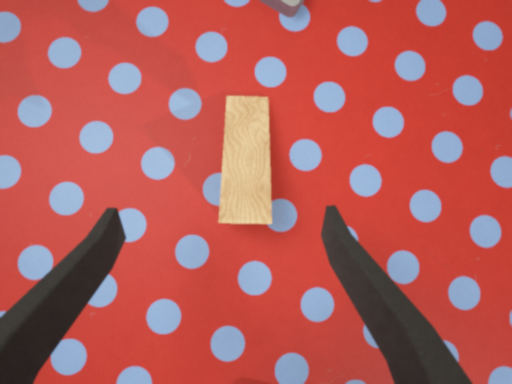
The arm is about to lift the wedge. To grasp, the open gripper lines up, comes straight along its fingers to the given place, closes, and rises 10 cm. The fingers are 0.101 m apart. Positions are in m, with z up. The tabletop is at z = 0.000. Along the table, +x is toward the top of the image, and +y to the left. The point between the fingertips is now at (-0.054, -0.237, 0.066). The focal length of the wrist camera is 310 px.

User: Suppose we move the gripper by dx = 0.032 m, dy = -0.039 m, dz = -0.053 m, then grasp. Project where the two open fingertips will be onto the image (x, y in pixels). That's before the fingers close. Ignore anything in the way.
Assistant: (211, 175) and (358, 174)

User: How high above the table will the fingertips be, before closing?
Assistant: 0.013 m

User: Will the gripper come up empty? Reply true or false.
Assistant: false

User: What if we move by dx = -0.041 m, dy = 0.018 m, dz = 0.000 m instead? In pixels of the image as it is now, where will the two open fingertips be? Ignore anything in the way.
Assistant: (82, 307) and (289, 303)
